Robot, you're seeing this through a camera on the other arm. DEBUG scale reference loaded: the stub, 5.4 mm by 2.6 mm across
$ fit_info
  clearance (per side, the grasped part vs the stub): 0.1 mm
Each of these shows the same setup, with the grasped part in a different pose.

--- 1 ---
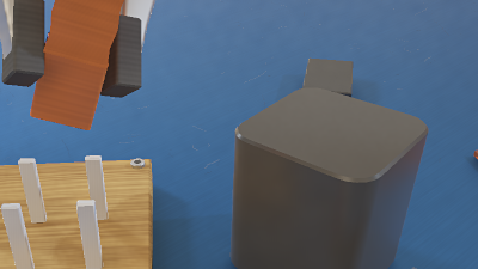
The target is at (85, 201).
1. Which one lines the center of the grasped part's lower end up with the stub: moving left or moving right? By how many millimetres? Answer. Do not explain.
2.6 mm right

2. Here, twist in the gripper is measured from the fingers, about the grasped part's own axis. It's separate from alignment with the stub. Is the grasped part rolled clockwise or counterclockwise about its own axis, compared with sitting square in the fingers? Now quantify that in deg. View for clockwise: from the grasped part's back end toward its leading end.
18° clockwise

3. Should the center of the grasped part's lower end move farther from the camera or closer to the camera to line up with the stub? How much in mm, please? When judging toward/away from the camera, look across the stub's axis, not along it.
3.4 mm closer

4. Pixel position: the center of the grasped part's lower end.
(62, 113)

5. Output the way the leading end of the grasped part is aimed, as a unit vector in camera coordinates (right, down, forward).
[-0.32, 0.80, 0.51]

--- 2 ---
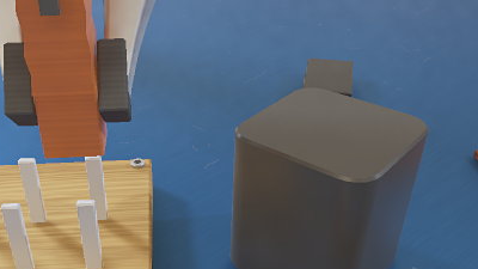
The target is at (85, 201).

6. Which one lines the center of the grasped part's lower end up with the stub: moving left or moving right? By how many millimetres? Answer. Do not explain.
0.0 mm

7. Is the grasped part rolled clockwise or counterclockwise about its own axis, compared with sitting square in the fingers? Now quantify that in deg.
0°

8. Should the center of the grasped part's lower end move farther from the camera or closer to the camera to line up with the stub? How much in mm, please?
0.0 mm

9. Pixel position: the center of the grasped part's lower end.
(76, 145)

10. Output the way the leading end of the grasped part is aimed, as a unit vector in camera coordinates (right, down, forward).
[0.03, 0.82, 0.57]

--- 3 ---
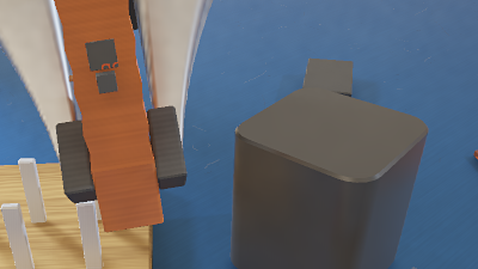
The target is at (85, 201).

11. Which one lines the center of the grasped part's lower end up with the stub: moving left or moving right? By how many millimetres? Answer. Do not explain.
13.0 mm left

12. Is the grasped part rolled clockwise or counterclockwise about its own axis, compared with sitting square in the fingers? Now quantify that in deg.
0°

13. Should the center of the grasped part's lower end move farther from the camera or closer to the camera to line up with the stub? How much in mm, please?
14.1 mm farther

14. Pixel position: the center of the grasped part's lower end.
(133, 215)

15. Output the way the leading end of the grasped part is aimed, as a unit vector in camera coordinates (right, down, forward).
[0.12, 0.87, 0.48]

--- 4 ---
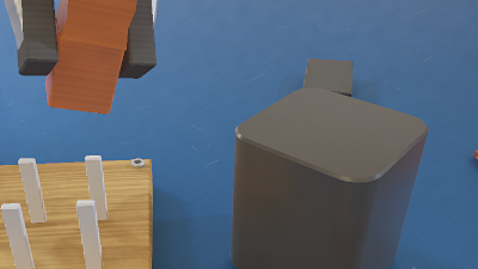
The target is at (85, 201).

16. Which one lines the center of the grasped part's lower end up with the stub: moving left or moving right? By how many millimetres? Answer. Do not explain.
1.7 mm left

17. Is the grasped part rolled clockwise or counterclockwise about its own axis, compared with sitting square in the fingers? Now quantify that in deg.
7° clockwise

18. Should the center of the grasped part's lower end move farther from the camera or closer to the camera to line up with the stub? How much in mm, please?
1.2 mm closer

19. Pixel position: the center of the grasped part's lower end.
(76, 99)

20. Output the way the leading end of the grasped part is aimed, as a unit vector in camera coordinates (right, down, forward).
[-0.27, 0.80, 0.54]

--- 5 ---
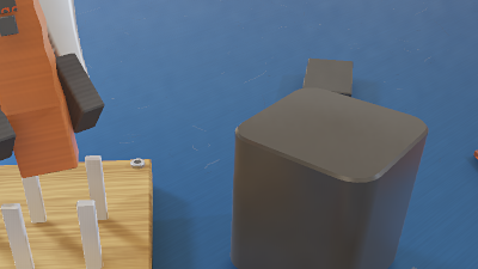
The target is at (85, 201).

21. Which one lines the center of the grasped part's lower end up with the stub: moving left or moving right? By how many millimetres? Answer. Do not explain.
7.9 mm right

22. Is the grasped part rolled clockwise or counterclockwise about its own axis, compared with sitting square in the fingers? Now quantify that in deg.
28° clockwise

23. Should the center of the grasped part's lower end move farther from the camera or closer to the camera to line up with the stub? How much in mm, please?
5.5 mm closer

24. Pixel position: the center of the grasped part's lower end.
(51, 164)

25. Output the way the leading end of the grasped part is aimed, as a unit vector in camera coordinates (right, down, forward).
[0.15, 0.89, 0.42]

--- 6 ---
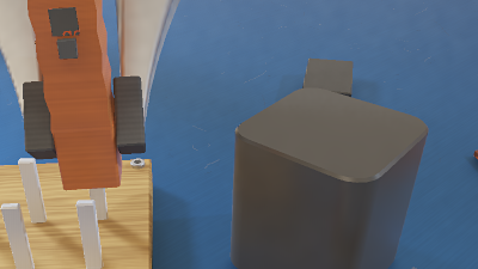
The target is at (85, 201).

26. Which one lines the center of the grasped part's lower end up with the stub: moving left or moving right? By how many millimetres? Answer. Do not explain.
3.5 mm left

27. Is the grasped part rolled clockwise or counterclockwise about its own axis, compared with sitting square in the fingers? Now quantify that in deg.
2° clockwise

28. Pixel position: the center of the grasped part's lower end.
(93, 176)

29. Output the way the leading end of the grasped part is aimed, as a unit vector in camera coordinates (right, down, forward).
[0.05, 0.84, 0.55]

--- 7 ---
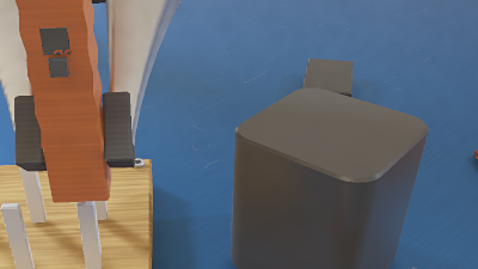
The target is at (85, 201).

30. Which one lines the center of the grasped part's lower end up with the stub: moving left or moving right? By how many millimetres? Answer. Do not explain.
0.0 mm

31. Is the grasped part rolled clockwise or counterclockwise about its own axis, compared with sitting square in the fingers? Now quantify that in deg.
0°

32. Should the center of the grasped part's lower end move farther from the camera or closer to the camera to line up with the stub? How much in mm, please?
0.1 mm farther

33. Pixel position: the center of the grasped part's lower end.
(83, 189)

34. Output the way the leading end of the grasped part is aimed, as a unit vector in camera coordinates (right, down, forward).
[0.03, 0.82, 0.57]

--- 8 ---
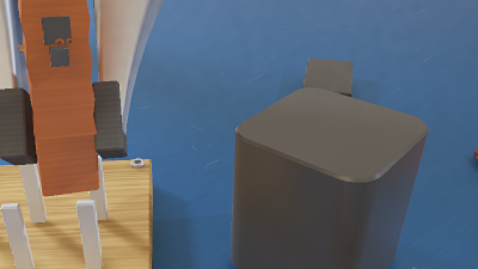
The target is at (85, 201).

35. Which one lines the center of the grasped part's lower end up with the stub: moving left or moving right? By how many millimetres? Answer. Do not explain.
3.7 mm right

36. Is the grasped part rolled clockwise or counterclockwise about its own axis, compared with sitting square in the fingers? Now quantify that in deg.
14° counterclockwise

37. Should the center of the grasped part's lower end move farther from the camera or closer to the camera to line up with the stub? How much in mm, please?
1.6 mm closer

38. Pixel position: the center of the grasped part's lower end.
(69, 181)

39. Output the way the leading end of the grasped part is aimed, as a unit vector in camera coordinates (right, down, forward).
[-0.03, 0.83, 0.56]
